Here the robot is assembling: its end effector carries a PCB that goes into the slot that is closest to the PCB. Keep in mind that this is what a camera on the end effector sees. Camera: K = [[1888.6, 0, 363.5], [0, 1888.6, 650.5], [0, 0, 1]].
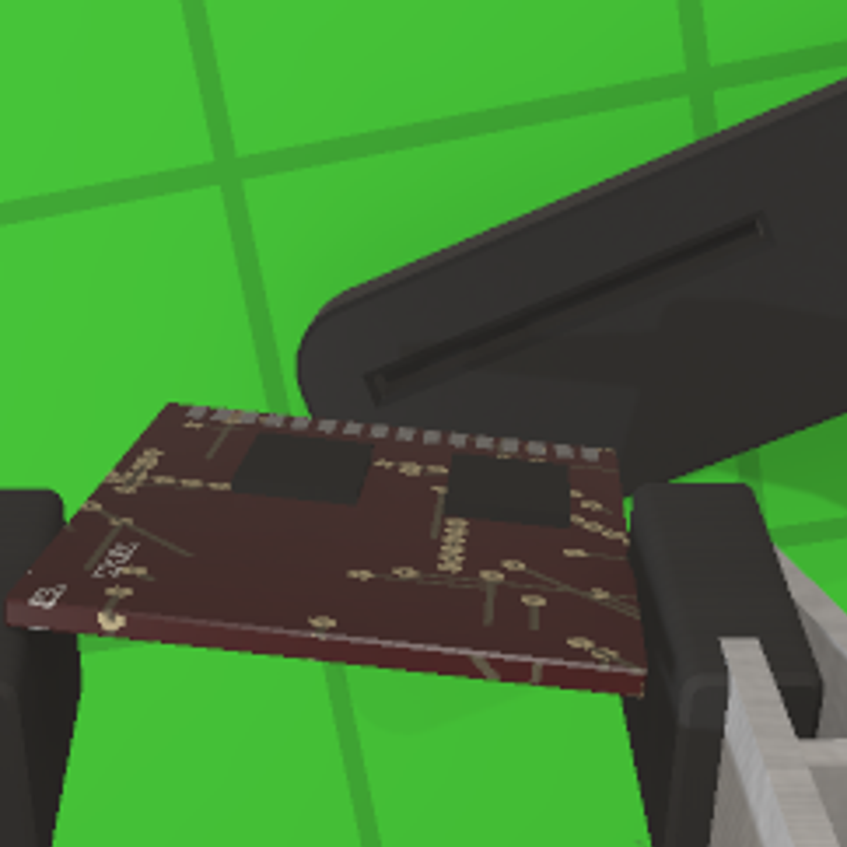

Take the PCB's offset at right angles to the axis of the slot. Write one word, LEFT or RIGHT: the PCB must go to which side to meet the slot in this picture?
RIGHT
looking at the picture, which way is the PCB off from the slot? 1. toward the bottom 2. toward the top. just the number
1
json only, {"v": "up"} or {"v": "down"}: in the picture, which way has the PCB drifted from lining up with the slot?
{"v": "down"}
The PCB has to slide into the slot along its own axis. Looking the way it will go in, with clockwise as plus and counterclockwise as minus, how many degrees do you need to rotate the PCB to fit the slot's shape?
-29°
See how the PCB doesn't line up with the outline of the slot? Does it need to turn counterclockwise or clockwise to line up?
counterclockwise
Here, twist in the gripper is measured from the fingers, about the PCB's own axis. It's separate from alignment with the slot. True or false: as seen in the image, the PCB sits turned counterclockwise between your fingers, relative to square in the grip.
False
